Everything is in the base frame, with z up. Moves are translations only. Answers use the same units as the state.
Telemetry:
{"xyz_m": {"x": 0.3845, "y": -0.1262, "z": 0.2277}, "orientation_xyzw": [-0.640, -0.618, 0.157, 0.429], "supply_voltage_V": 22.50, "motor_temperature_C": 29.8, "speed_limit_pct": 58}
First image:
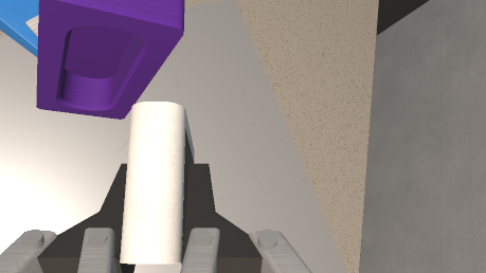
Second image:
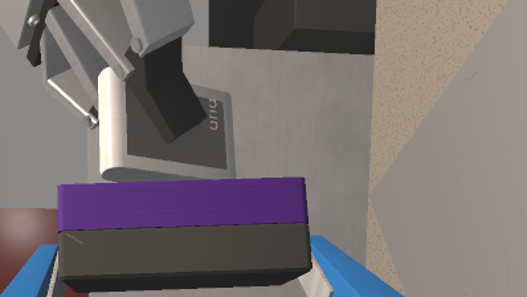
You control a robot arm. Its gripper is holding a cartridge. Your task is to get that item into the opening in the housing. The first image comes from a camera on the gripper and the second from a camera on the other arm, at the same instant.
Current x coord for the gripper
0.3845
